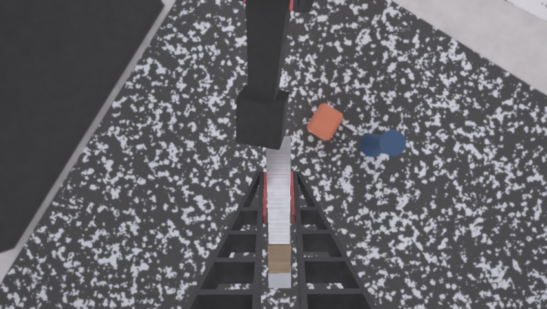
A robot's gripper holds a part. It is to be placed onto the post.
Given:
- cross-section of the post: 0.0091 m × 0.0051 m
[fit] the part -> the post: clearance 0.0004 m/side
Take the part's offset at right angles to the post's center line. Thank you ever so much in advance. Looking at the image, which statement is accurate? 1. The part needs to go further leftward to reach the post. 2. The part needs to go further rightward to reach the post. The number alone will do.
2

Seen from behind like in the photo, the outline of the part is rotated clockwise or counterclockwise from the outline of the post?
clockwise

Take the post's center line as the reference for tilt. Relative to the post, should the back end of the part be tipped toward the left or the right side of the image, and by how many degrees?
Toward the left side, 5 degrees

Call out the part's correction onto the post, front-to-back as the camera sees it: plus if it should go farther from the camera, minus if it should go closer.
+3.7 mm

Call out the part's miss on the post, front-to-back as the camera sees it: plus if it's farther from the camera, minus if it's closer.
-3.7 mm
